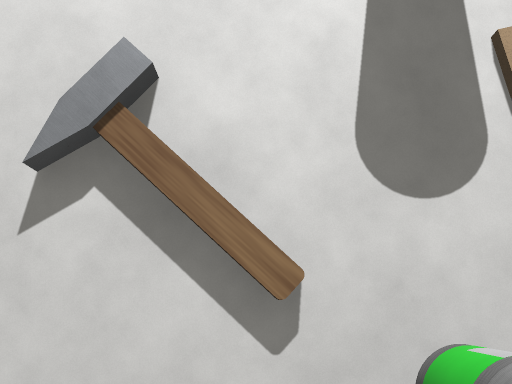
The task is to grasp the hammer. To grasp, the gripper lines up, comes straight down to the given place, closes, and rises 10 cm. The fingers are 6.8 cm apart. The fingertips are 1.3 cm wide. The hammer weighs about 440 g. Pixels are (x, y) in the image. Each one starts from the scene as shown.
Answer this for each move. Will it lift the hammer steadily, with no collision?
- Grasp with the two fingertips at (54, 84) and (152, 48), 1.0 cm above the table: No.
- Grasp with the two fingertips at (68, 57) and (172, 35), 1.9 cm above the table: No.
